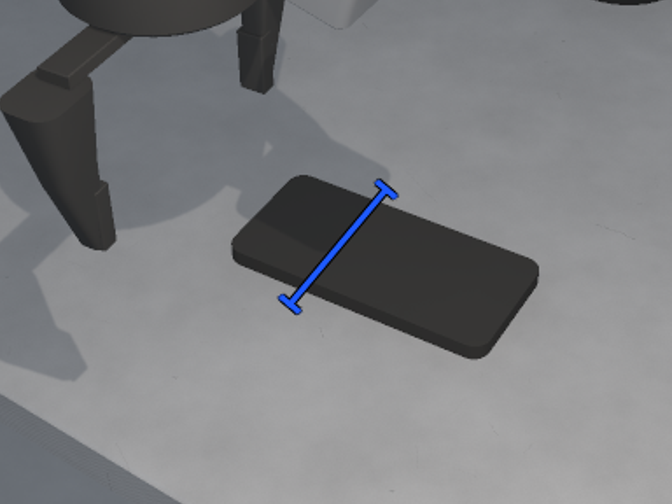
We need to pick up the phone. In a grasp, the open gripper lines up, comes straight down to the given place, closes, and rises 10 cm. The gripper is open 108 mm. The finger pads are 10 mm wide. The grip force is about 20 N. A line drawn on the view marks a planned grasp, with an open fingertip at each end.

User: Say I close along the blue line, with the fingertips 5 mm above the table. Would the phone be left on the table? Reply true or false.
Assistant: false
